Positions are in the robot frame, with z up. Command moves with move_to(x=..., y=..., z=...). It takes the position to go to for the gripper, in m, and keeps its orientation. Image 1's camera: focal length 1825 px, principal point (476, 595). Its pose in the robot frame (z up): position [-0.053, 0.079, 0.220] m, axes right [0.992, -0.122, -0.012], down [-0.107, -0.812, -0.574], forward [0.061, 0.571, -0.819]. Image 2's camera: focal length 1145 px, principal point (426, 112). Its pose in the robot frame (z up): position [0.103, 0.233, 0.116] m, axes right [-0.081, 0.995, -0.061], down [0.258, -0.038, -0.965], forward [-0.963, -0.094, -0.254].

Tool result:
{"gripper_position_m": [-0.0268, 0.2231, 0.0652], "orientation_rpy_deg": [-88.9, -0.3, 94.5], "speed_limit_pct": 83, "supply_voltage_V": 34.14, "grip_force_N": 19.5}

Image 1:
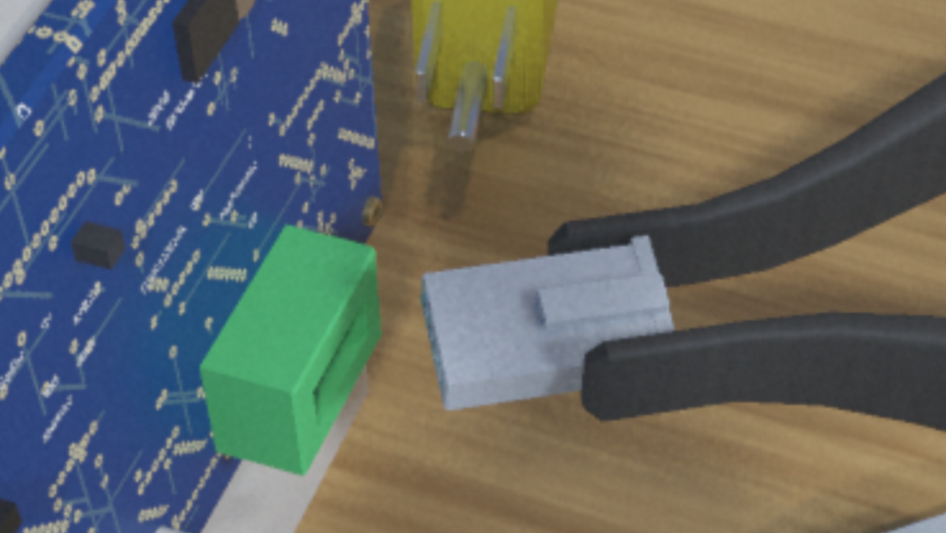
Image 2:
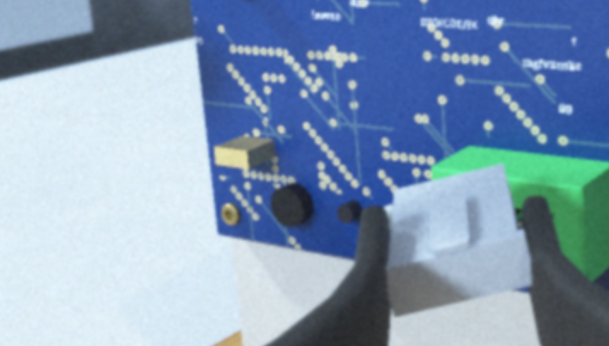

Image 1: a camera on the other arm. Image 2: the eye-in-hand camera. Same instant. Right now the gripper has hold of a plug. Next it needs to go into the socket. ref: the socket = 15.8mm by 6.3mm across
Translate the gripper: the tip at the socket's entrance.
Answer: move_to(x=-0.0374, y=0.2295, z=0.0564)
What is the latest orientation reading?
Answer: [-88.9, -0.3, 94.5]
